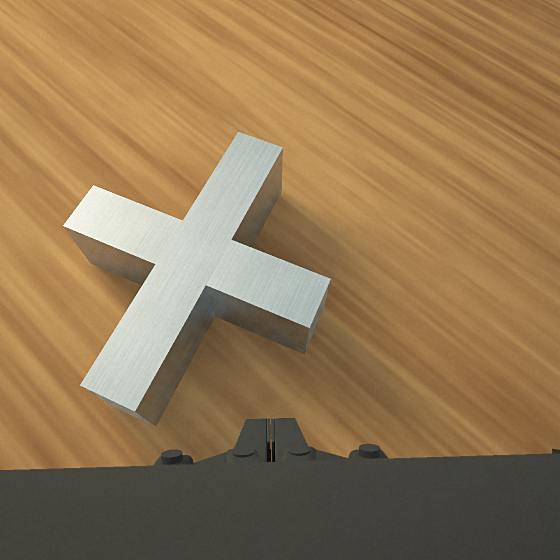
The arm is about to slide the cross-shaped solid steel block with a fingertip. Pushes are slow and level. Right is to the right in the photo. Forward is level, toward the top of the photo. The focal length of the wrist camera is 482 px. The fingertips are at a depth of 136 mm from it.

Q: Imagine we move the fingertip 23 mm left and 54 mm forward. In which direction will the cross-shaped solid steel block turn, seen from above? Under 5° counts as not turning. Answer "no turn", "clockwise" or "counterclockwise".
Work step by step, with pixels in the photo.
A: The push goes from (270, 441) to (201, 270).
In the photo, it goes mostly up.
The center of mass is at (199, 270). Projected to the push's height, it's at (196, 260).
The push's line passes through the center of mass.
Pushing up, through the center of mass, slides it with almost no turn.
Answer: no turn
